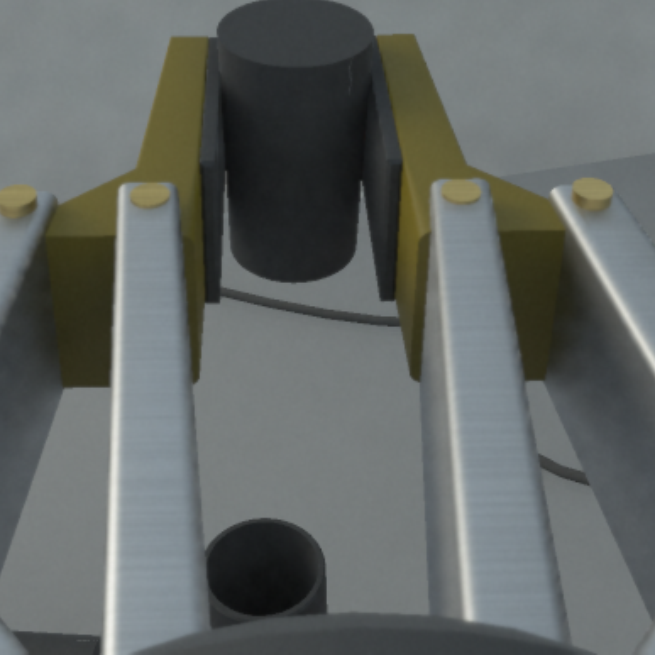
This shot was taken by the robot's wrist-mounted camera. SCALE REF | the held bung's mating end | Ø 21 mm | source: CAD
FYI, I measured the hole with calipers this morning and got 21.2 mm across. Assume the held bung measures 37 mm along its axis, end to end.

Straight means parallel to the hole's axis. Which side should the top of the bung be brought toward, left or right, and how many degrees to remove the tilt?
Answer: Left, 2°
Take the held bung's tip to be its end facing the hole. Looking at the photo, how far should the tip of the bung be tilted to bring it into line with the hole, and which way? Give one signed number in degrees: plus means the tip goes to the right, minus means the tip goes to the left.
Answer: 2°
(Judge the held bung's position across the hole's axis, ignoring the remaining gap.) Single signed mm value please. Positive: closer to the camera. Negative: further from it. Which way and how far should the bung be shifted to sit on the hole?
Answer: -4.8
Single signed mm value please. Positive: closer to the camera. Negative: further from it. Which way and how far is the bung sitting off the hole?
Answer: 4.8
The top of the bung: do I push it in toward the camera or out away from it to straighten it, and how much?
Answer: Out away from the camera, 3 degrees
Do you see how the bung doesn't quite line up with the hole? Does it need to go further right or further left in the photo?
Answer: It needs to go further left.
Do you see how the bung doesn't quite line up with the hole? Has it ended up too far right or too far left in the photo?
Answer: It's ended up too far right.
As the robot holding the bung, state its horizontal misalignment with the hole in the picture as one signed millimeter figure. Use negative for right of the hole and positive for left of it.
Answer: -8.2 mm
